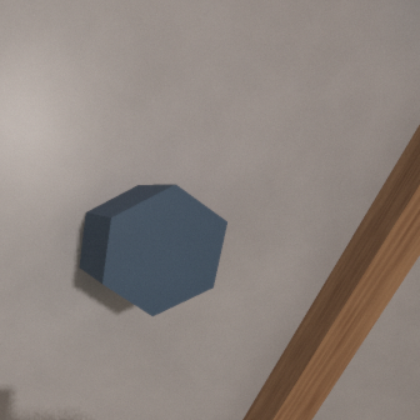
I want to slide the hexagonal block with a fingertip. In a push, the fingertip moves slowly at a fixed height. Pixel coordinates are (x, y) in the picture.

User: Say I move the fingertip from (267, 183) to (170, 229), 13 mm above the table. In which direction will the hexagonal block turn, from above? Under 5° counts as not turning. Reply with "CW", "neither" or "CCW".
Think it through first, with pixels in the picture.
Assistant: In the picture, it goes mostly left.
The center of mass is at (145, 247). Projected to the push's height, it's at (139, 245).
The push's line passes through the center of mass.
Pushing left, through the center of mass, slides it with almost no turn.
Answer: neither
